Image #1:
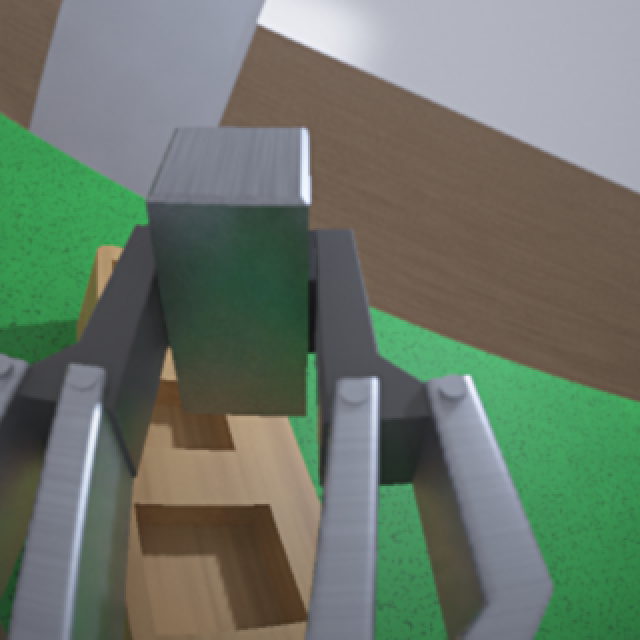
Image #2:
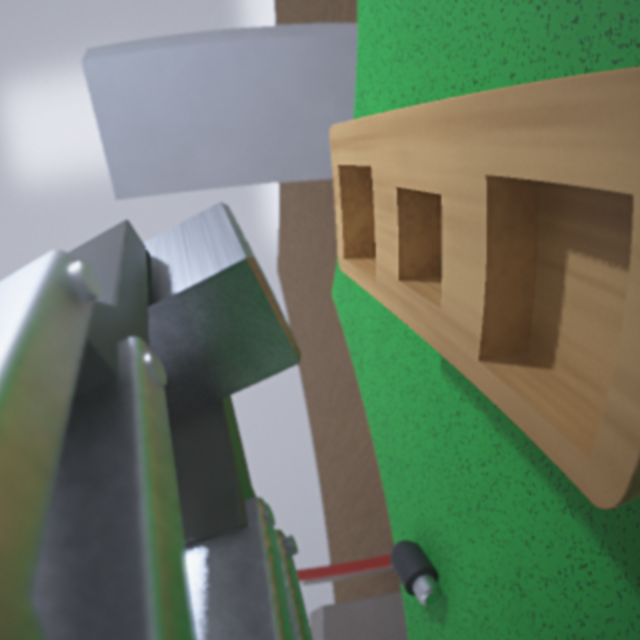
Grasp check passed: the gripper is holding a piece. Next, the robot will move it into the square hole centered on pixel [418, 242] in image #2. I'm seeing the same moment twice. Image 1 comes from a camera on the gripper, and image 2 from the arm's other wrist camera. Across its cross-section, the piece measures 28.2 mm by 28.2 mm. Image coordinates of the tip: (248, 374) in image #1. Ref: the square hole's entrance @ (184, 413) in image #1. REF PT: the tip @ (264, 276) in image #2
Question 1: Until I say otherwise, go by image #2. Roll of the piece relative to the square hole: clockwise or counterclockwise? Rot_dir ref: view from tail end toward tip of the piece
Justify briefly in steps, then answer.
Across its tip, its midline runs from (239, 227) to (286, 318)
Matched to the square hole, that would run from (237, 222) to (289, 326)
So it's rolled about 17° clockwise
Answer: Clockwise
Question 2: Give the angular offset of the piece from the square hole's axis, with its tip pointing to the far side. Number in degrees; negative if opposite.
-7
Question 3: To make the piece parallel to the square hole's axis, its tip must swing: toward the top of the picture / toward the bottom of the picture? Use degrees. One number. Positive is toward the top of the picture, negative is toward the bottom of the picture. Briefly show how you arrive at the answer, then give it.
Tip at (264, 276)
20 mm back along its center line: (182, 317)
If it were straight, that would be at (172, 285)
The difference has a component of 33.2 px toward the bottom of the picture
At about 4.6 px/mm, that's 33.2 / 4.6 = 7.2 mm
Its tail end leans asin(7.2 / 20) = 21° that way, so its tip points toward the top of the picture
Answer: -21
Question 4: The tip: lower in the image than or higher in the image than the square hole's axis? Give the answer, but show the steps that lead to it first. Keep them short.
Tip at (264, 276), square hole at (418, 242)
Gap along the axis ≈ 46.5 mm
Pushed straight in, it lands at (456, 257)
Its miss has a component of 17.6 px toward the bottom of the picture
Scale that way ≈ 4.01 px/mm
Offset = 17.6 / 4.01 = 4.4 mm
Answer: Lower
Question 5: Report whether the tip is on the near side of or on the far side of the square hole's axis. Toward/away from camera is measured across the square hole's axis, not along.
Near side
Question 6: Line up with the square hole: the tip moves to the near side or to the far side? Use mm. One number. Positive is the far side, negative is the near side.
20.9
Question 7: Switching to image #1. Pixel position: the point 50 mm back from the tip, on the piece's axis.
(236, 214)
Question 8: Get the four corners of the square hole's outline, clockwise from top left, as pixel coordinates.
(136, 376), (218, 384), (236, 451), (145, 446)
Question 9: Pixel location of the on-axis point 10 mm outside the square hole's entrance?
(192, 395)
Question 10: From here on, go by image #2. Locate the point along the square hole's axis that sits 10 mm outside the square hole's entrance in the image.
(385, 245)
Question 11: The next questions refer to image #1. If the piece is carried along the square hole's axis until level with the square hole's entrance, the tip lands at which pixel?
(197, 468)
